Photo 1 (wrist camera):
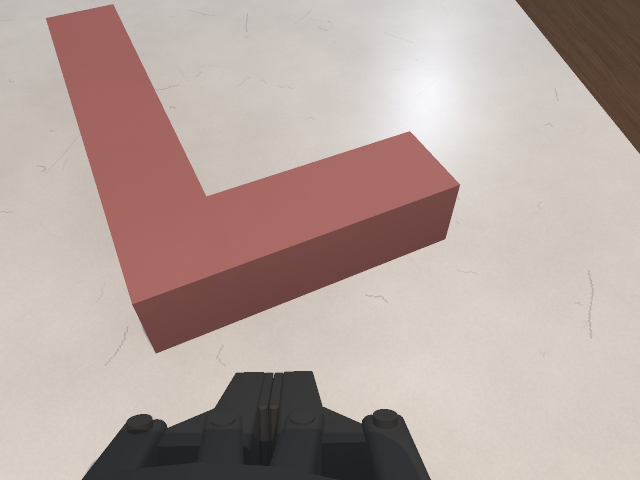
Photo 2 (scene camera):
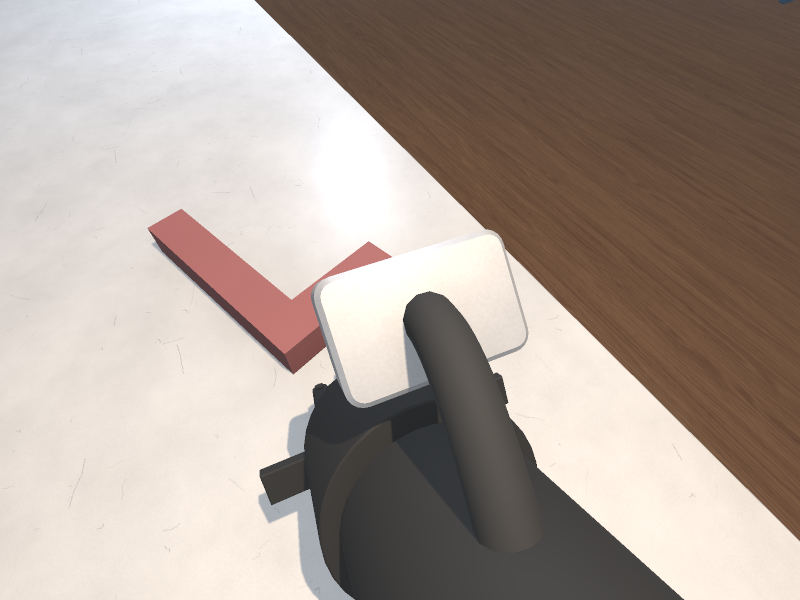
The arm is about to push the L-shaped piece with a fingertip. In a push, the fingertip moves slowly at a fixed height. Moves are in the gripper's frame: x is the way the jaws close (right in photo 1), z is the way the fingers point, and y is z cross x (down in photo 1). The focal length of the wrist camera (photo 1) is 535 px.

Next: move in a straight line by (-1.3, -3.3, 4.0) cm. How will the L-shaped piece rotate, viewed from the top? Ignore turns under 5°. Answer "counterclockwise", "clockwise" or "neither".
neither

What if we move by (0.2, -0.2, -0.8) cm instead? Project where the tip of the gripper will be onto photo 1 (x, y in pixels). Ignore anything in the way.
(280, 426)
